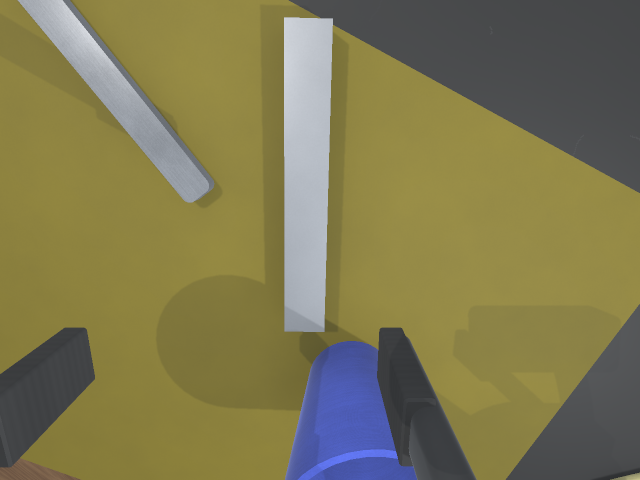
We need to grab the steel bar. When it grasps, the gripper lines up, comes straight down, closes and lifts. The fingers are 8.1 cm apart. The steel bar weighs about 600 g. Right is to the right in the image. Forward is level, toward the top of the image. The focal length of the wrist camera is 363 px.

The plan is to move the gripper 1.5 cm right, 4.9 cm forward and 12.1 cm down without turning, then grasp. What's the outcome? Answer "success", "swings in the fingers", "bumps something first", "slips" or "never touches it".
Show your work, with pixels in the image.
Open fingertips: [231, 160] and [372, 160]
Their height above the table: 0.5 cm
Way in: clear.
The fingers overlap it by 1.4 cm from their tips.
Width at the pads: 2.3 cm
Once gripped, the pads press on it head-on.
Weight: about 600 g
Center of mass: [306, 189], 1.6 cm horizontally from the middle of where it's gripped
The pads can hold that.
Answer: success
